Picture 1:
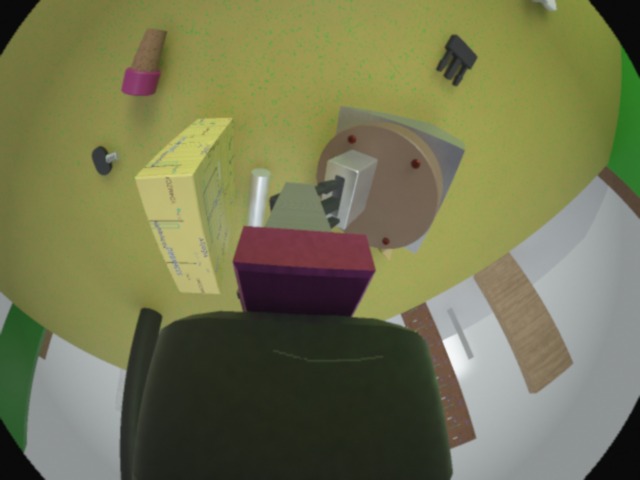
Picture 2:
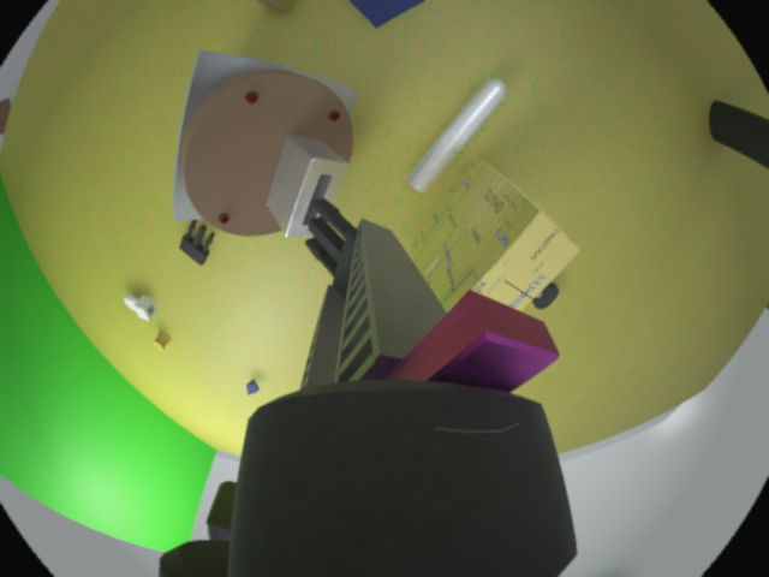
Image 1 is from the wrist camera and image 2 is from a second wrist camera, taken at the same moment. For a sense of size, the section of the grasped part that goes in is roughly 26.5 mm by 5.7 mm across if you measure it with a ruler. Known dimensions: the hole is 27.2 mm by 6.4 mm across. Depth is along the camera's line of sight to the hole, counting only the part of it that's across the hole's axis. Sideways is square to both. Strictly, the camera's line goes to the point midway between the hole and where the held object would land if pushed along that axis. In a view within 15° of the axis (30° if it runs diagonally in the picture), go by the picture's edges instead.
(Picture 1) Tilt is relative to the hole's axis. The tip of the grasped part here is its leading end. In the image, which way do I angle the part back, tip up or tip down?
Tip up
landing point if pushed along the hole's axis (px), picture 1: (345,194)
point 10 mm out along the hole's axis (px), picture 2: (326,213)
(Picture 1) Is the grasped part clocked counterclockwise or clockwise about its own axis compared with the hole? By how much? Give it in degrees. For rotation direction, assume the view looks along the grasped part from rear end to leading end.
counterclockwise, 12 degrees
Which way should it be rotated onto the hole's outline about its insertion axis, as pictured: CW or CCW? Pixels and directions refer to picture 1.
CW
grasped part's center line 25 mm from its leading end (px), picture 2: (350,260)
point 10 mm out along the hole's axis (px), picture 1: (327,203)
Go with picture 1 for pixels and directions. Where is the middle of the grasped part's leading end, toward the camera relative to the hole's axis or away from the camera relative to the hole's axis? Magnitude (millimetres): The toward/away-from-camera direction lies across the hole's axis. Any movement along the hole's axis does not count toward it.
toward, 6.3 mm
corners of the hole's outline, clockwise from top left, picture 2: (320,173), (333,175), (313,225), (301,225)
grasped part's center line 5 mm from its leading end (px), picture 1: (329,204)
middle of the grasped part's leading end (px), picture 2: (313,221)
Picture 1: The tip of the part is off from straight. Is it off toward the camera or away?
toward
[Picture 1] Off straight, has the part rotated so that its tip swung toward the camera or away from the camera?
Toward the camera
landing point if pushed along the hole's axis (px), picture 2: (303,208)
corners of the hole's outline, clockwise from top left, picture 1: (335,174), (345,178), (337,217), (328,213)
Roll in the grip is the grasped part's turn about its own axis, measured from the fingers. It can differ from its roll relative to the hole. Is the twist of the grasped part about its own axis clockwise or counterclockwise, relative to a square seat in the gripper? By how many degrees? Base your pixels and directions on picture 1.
counterclockwise, 12 degrees
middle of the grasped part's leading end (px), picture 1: (336,201)
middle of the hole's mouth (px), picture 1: (336,196)
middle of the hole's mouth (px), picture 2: (316,201)
